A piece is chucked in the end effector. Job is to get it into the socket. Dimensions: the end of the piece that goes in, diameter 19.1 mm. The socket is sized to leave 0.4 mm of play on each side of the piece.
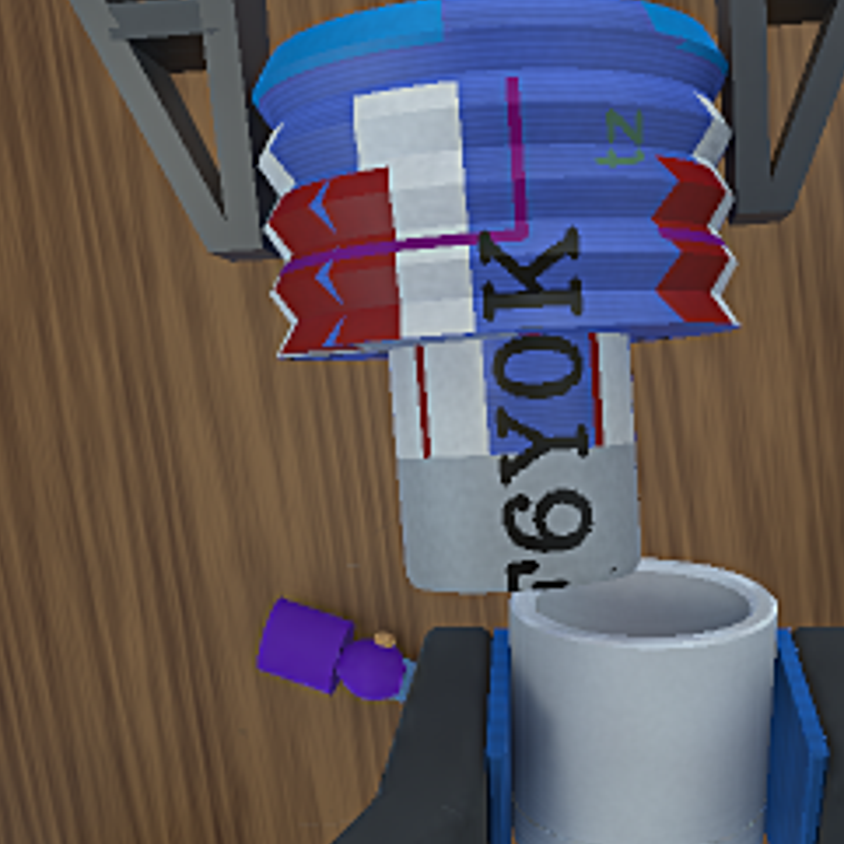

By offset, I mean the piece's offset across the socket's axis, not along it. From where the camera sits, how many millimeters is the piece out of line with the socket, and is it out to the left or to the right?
10.3 mm, to the left

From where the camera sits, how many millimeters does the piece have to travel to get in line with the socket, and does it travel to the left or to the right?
10.3 mm, to the right

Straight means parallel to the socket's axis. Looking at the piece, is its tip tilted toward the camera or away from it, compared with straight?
toward

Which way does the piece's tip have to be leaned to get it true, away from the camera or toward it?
Away

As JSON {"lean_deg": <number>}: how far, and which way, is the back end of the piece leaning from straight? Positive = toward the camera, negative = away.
{"lean_deg": -10}

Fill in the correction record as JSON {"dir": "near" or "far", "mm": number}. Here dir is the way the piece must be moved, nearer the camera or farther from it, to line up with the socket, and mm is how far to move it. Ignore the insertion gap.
{"dir": "far", "mm": 14.8}

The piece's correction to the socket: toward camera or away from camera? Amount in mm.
Away from camera, 14.8 mm.

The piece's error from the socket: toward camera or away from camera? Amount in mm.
Toward camera, 14.8 mm.

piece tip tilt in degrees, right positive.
4
